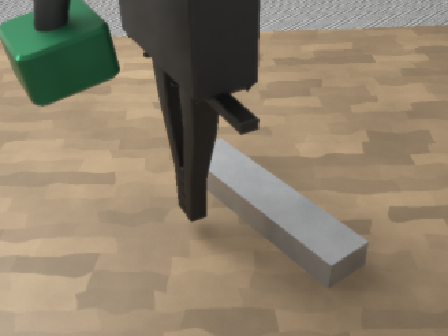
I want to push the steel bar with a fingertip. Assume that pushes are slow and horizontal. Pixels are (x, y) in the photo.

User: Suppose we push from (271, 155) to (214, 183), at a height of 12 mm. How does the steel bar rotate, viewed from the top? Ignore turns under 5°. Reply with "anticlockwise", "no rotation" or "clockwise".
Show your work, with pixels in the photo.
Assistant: In the photo, it goes mostly left.
The center of mass is at (267, 204). Projected to the push's height, it's at (268, 199).
The push's line passes above the center of mass.
Pushing left, above the center of mass, turns it counterclockwise.
Answer: anticlockwise
